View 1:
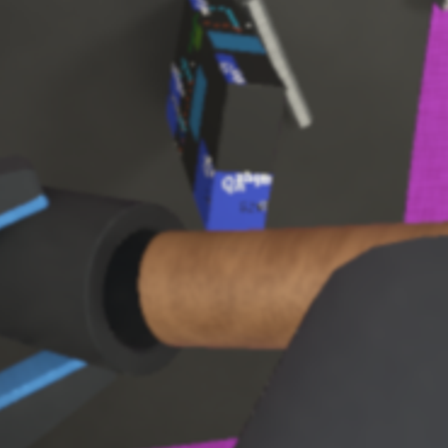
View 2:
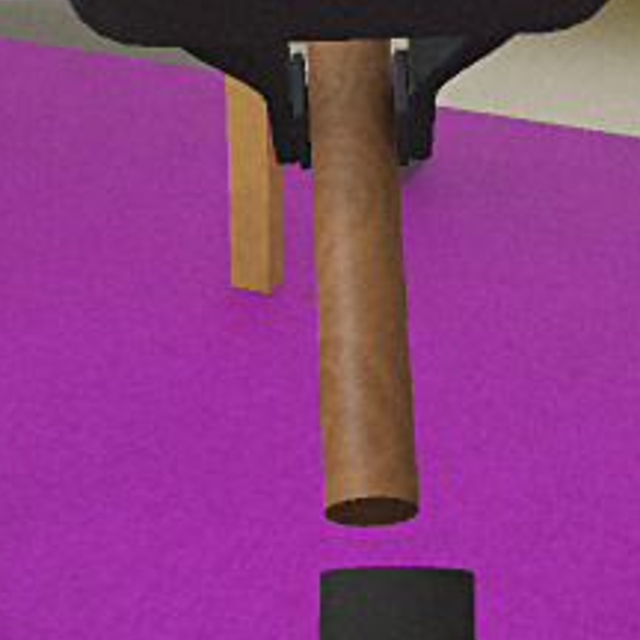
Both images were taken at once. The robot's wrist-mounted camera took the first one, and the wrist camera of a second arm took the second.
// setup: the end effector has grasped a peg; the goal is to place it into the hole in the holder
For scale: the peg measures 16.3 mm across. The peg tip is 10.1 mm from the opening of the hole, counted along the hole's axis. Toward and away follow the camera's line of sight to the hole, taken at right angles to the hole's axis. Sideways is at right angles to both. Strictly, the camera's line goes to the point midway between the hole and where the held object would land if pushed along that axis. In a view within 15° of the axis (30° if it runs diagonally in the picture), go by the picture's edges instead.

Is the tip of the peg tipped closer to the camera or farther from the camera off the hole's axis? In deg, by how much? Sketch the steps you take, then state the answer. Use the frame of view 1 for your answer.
If it were straight, the peg would be seen about 49° from end-on
It's seen about 54° from end-on
Its back end leans 54 - 49 = 5° farther from the camera, so its tip points closer to the camera
So: Closer, 5 deg
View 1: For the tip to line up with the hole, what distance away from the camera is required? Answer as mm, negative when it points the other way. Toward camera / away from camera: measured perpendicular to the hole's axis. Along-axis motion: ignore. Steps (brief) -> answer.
View 1: tip at (173, 288), hole at (147, 290)
View 2: tip at (371, 512), hole at (397, 573)
Let g be the gap along the axis, d the offset away from view 1's camera, and s the offset downward in view 1
s ≈ -1.1 mm
In view 1 it looks 3.8 mm out along the axis: 0.74 g + 0.68 d = 3.8
In view 2 it looks 10.3 mm out along the axis: 1.0 g - 0.07 d + 0.06 s = 10.3
Solving: g = 10.0 mm, d = -5.3 mm
So: 5.3
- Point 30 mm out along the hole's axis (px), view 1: (302, 320)
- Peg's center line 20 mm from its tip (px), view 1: (290, 288)
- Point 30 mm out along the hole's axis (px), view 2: (398, 403)
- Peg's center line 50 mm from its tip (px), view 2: (359, 252)
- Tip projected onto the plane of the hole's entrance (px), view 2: (371, 571)
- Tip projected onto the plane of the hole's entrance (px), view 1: (124, 278)
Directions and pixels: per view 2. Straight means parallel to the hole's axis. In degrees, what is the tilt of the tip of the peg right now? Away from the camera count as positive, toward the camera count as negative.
-9°
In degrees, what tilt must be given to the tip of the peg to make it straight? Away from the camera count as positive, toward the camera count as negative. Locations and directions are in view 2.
+9°
